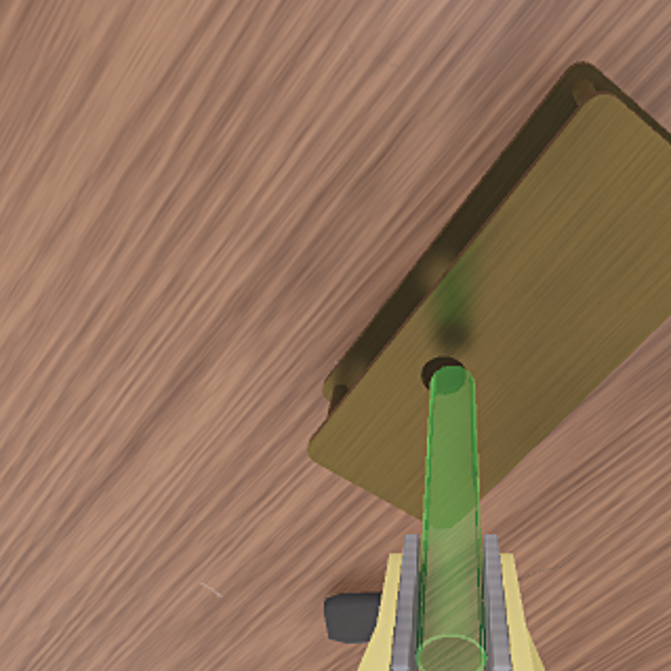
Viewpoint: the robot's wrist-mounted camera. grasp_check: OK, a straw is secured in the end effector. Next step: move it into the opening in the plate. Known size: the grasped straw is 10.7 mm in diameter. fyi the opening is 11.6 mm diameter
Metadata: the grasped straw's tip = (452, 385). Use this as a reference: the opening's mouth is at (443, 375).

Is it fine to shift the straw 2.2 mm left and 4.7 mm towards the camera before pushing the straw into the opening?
Not yet. That move goes the wrong way. Tilt the straw's back end 3 deg away from the camera, pivoting on its tip. Move the straw 2.2 mm left and 4.7 mm away from the camera. Then push it straight in.
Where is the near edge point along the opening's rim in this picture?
(443, 356)
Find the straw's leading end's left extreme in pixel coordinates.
(430, 385)
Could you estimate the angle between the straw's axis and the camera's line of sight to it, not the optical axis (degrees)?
30 deg
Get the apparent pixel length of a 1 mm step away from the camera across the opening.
3.3
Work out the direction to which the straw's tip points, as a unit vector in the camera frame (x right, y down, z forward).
[0.00, -0.54, 0.84]
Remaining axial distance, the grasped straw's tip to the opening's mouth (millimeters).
11.8 mm
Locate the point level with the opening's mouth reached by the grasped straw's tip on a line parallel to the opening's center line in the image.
(452, 359)
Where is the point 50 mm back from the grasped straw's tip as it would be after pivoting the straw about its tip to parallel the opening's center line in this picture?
(453, 530)
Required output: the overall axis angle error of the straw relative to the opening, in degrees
3 deg
